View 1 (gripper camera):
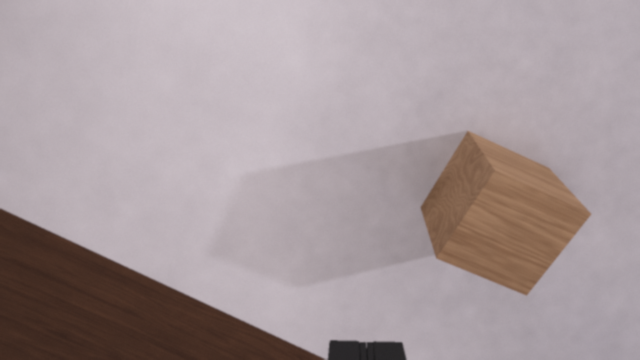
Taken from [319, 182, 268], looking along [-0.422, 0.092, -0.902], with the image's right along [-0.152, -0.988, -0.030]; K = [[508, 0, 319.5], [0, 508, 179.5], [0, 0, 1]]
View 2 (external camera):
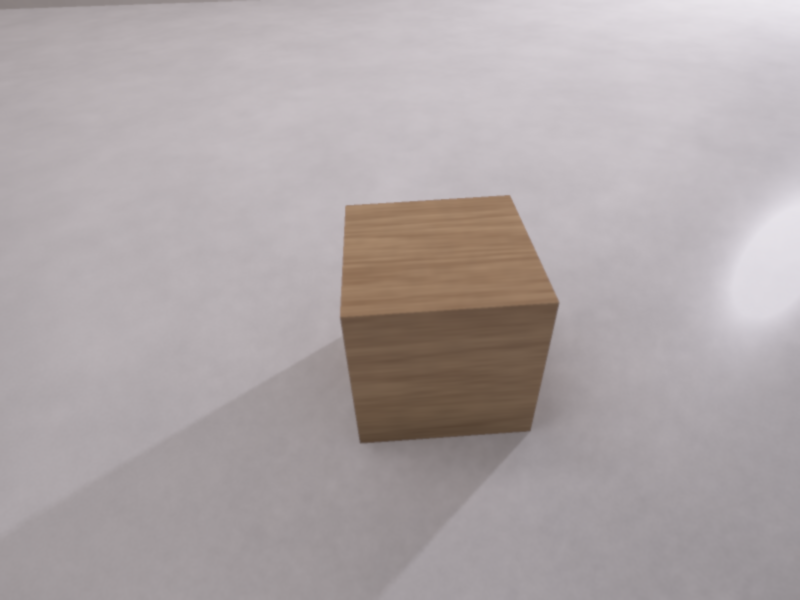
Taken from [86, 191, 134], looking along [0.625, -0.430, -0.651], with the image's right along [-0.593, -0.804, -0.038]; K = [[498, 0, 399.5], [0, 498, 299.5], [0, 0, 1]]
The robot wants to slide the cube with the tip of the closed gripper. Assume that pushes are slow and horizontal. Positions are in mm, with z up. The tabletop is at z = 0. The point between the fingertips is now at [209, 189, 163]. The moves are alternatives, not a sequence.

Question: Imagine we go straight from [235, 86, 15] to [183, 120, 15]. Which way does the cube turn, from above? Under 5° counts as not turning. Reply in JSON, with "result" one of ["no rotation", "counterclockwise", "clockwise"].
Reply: {"result": "counterclockwise"}

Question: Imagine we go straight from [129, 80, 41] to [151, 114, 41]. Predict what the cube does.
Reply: It slides, and turns clockwise by about 25° (seen from above).

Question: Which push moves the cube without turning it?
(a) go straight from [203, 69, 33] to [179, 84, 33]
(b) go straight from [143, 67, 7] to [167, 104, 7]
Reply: (b)

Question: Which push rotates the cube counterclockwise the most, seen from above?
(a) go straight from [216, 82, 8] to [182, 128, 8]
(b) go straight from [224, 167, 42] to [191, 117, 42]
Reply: (a)
